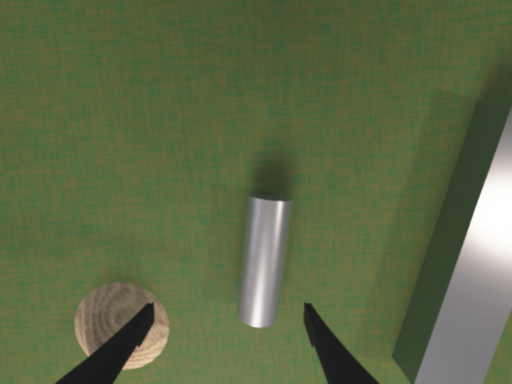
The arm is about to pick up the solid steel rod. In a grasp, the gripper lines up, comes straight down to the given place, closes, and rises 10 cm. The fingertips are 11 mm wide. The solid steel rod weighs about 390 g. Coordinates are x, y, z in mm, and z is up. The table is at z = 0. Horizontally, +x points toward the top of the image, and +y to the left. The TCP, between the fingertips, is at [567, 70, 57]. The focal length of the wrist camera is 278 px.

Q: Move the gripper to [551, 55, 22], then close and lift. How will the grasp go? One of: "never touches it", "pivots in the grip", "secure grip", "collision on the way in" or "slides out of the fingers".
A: slides out of the fingers

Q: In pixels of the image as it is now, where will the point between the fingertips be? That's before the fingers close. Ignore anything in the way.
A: [257, 305]

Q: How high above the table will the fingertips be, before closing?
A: 22 mm

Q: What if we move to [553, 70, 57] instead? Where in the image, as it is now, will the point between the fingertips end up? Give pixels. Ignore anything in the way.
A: [229, 338]

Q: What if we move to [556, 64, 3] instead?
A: [244, 285]
